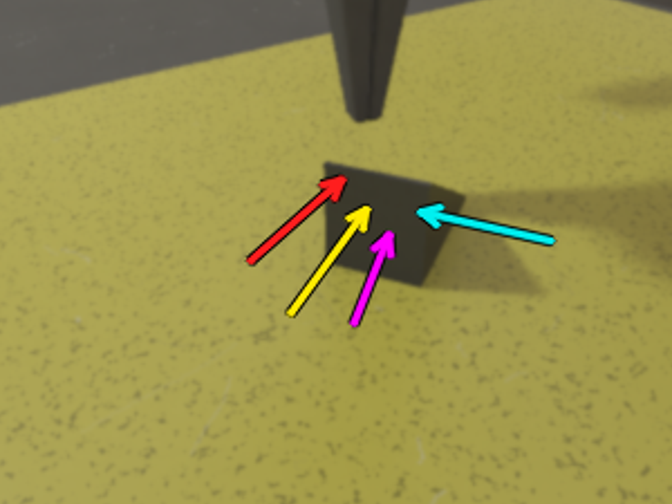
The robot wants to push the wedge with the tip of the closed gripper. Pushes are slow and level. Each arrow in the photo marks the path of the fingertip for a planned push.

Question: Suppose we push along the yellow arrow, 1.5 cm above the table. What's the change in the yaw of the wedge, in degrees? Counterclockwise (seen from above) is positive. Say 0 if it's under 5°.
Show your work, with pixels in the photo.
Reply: The push goes from (290, 313) to (366, 209).
In the photo, it goes mostly up.
The center of mass is at (394, 211). Projected to the push's height, it's at (394, 204).
The push's line passes left of the center of mass.
Pushing up, left of the center of mass, turns it clockwise.
Answer: -20
